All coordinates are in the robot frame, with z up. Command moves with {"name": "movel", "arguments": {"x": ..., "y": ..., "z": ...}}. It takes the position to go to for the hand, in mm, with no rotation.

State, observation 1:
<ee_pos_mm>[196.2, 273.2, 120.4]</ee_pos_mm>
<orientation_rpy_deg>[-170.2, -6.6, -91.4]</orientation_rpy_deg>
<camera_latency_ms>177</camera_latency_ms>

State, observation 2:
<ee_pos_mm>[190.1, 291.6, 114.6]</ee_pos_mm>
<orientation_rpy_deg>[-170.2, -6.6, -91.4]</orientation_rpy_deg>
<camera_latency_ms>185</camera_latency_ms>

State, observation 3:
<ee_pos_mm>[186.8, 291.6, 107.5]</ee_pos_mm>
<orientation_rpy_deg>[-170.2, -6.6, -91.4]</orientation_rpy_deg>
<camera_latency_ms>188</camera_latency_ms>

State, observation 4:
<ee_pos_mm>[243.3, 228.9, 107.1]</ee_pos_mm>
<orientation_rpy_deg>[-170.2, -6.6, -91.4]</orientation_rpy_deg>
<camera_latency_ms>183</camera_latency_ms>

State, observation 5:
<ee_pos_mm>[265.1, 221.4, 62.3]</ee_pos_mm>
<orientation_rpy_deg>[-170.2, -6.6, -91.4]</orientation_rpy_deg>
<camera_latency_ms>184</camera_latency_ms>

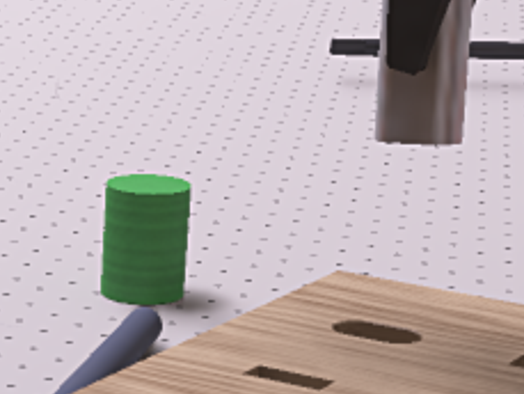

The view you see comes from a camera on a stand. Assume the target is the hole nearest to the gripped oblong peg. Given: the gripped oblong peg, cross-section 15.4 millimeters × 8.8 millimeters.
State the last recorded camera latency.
184 ms
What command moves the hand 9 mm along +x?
{"name": "movel", "arguments": {"x": 274.1, "y": 221.4, "z": 62.3}}
